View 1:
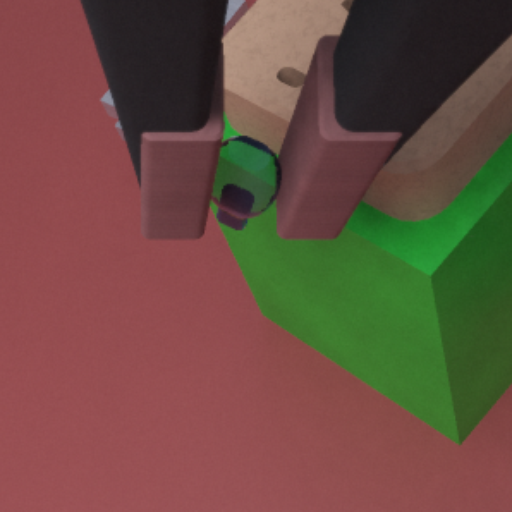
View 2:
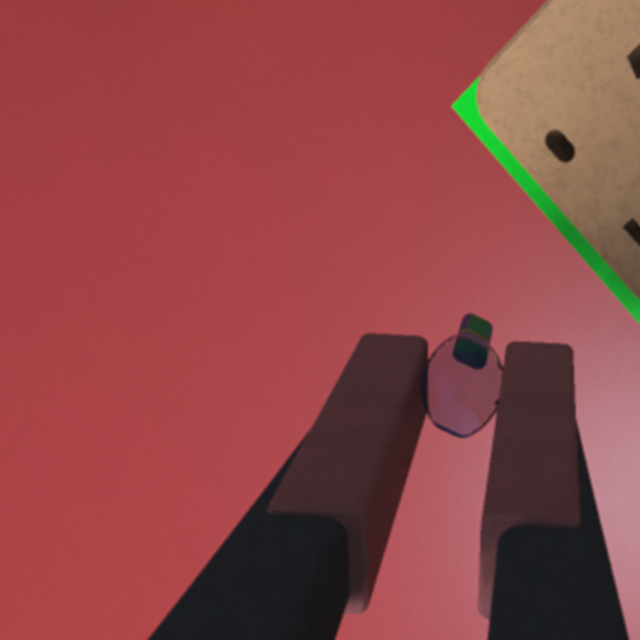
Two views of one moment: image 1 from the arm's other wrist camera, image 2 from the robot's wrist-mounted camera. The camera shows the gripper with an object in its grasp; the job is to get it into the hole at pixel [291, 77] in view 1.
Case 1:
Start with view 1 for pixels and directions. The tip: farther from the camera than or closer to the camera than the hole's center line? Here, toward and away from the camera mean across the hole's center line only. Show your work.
View 1: tip at x=231, y=219, hole at x=291, y=77
View 2: tip at x=477, y=323, hole at x=560, y=146
Let g be the gap along the axis, d the offset away from view 1's camera, and s the offset to the right in view 1
s ≈ -19.0 mm
In view 1 it looks -19.5 mm out along the axis: 0.68 g + 0.73 d + 0.05 s = -19.5
In view 2 it looks 33.0 mm across the axis (down is positive): -0.88 d - 0.47 s = 33.0
Solving: g = 2.1 mm, d = -27.4 mm
So: closer
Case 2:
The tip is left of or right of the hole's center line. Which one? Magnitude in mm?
left, 19.0 mm
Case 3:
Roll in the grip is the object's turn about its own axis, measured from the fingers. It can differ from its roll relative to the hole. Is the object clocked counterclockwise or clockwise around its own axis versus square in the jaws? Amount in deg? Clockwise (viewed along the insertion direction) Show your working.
Across its tip, its midline runs from x=217, y=213 to x=245, y=226
Square in the fingers, that would run from x=215, y=219 to x=247, y=219
So it's rolled about 26° clockwise
So: clockwise, 26°
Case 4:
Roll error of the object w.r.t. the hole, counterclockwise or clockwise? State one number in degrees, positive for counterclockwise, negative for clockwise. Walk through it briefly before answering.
Across its tip, its midline runs from x=217, y=213 to x=245, y=226
Matched to the hole, that would run from x=219, y=209 to x=243, y=229
So it's rolled about 16° counterclockwise
So: 16
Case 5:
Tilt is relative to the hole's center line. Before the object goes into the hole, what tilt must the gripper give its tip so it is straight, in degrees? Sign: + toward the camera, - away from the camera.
+21°
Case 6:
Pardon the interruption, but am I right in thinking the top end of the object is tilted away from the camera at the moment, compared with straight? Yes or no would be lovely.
No
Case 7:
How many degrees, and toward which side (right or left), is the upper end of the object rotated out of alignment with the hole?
14° to the right
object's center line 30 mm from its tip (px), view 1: x=249, y=154
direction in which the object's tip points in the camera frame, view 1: [0.00, 0.15, 0.99]
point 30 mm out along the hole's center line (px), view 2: x=488, y=122
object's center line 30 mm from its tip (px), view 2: x=455, y=417
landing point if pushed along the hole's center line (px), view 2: x=482, y=322
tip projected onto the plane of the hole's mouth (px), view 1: x=234, y=226
